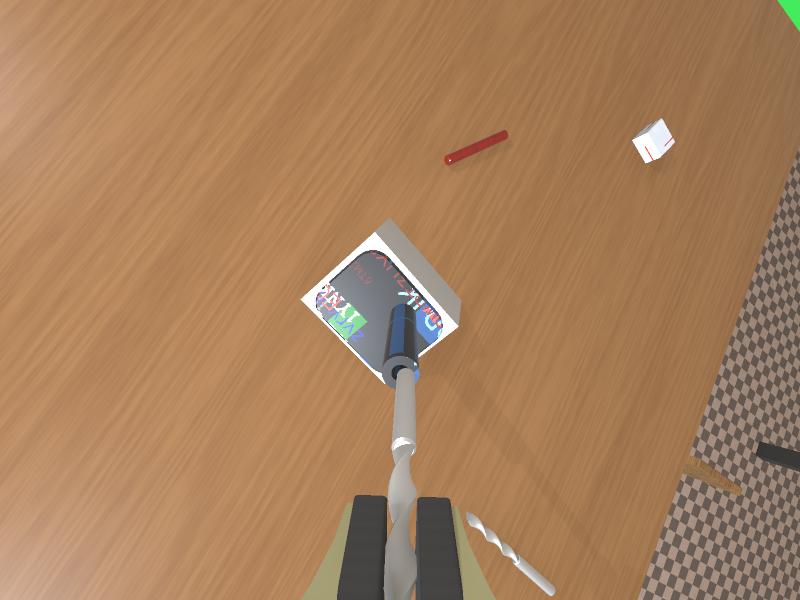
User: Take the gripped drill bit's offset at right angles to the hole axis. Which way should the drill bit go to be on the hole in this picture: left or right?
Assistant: left
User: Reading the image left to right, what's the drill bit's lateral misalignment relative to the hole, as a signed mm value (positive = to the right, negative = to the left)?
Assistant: +1.9 mm
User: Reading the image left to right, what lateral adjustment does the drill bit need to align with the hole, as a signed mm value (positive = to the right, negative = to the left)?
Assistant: -1.9 mm
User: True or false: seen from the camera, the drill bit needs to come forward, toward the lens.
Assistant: True
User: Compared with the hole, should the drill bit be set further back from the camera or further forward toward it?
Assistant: Further forward
